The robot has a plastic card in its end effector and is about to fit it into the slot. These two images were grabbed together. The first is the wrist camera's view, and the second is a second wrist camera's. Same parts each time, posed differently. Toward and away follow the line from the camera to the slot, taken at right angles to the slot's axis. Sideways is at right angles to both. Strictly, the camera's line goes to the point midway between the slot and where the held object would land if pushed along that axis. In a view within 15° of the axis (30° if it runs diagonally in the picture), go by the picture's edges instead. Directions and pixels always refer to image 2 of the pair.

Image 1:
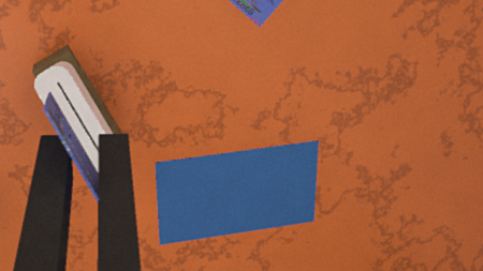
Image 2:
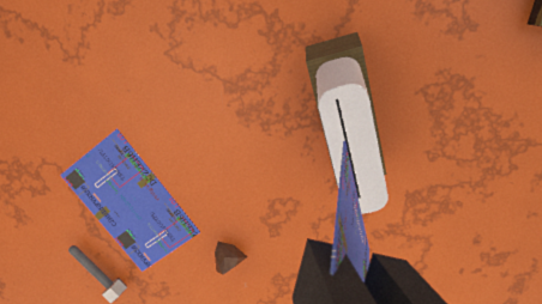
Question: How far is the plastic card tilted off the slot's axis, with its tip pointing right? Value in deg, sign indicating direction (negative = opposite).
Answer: 7
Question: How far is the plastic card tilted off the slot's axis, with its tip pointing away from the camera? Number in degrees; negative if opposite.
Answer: -1
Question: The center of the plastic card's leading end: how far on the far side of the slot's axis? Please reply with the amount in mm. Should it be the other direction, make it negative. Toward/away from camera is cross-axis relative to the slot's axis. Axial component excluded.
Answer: 0.0
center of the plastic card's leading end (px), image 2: x=357, y=198
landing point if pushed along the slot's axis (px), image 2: x=349, y=151

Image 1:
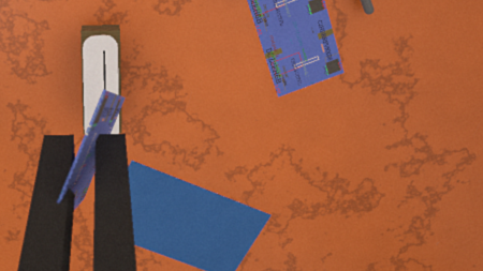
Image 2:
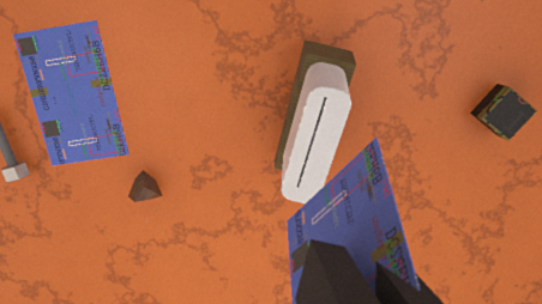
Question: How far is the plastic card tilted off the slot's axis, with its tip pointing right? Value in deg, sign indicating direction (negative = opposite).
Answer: -3
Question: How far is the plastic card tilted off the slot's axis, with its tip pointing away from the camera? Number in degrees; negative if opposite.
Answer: -11
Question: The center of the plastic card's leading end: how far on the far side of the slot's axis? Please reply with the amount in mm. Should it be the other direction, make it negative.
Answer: -17.1
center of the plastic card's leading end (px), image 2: x=328, y=182
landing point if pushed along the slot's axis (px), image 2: x=322, y=113

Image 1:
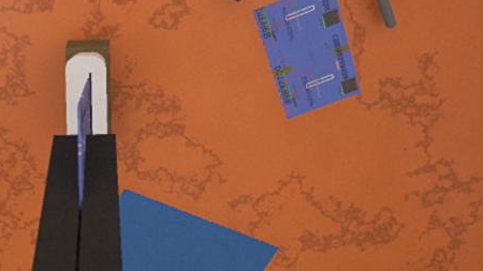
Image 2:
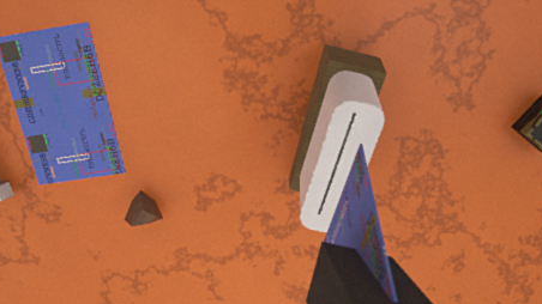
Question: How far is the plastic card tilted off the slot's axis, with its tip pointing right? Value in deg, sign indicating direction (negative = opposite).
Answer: 0
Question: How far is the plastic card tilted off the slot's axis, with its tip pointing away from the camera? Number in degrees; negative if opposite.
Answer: 0
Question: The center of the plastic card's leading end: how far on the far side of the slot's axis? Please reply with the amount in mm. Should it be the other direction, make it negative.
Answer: 0.0
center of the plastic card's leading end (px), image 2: x=339, y=200
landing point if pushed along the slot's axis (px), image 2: x=335, y=167

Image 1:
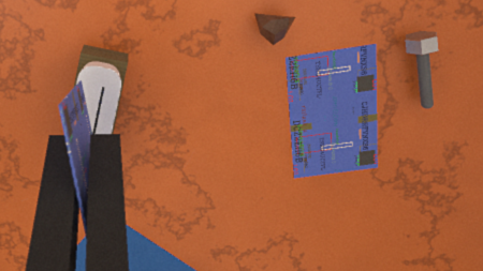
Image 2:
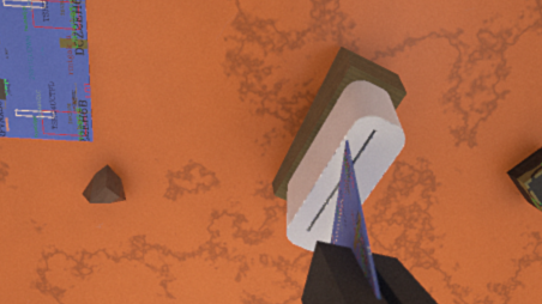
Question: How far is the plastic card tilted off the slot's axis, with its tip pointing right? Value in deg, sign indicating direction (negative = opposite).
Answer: -1
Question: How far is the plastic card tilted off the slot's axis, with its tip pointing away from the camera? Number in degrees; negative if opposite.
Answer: -1
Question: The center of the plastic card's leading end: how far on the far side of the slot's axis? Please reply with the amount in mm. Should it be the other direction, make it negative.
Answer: 3.8
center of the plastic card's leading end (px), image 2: x=338, y=198
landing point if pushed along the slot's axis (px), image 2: x=337, y=192

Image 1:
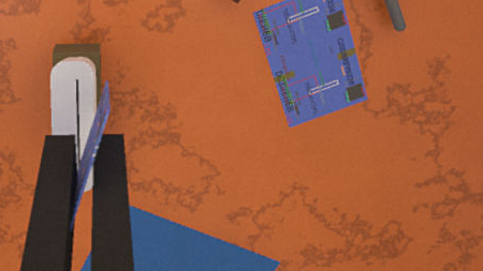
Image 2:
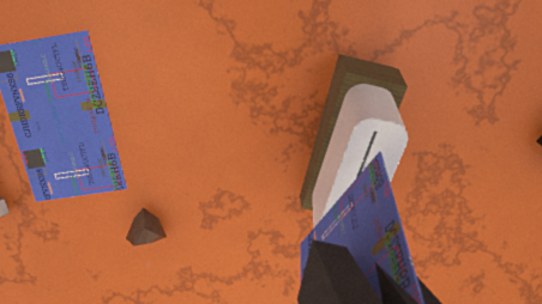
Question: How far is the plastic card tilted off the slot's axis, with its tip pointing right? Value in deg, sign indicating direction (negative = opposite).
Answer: 0
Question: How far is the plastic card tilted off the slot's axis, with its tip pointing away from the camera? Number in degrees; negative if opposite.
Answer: 0
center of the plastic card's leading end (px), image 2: x=338, y=200
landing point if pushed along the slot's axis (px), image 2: x=336, y=188

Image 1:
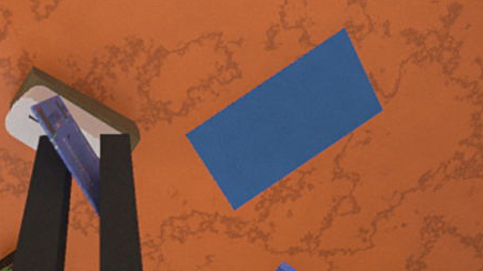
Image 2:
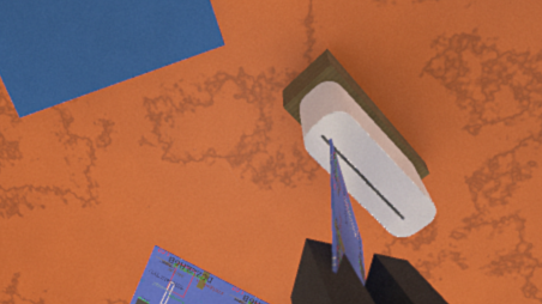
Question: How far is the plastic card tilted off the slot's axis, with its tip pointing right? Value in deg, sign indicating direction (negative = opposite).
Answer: 7
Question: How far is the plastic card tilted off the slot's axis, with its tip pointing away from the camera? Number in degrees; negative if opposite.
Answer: -6
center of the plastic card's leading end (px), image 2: x=346, y=193
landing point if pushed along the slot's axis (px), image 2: x=344, y=184
